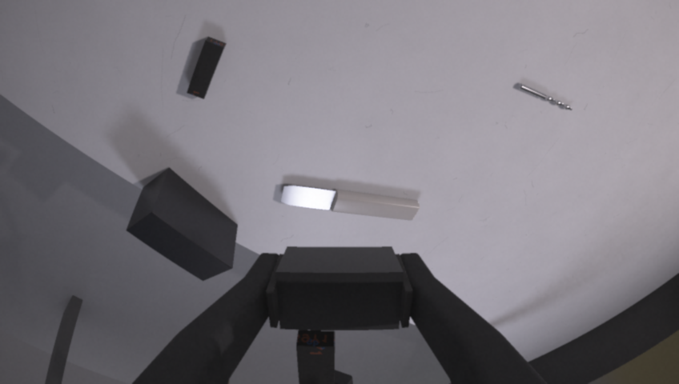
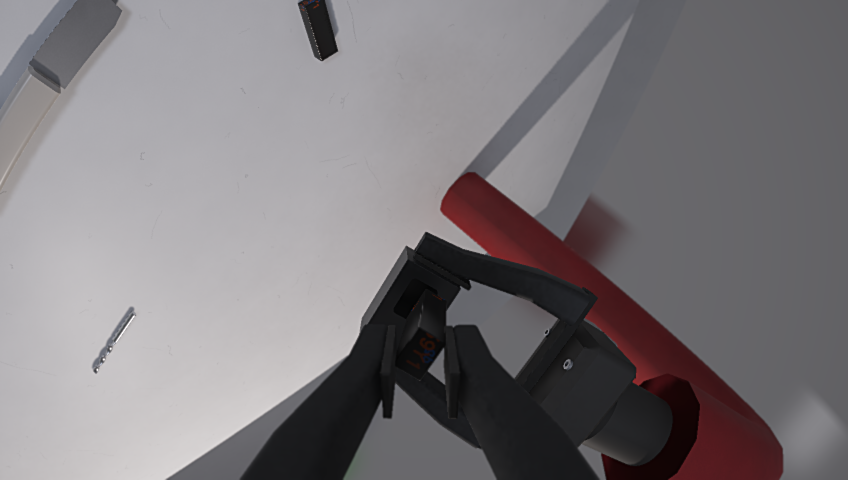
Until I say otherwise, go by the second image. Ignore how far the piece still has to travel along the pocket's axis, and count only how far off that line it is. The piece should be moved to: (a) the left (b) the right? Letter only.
a

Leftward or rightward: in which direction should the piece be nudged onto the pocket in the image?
Leftward

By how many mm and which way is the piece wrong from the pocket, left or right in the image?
4 mm right

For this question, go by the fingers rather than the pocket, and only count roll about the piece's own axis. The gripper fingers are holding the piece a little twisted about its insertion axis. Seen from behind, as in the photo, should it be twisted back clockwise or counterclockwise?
Counterclockwise

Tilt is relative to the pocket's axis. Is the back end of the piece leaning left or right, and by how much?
Left, 6°

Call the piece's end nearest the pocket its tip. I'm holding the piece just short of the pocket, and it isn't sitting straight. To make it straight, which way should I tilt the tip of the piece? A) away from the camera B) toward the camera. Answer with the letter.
B

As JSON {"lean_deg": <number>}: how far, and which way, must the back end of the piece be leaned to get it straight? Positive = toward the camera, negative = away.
{"lean_deg": -7}

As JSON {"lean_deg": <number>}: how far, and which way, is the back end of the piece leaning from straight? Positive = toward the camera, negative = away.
{"lean_deg": 7}
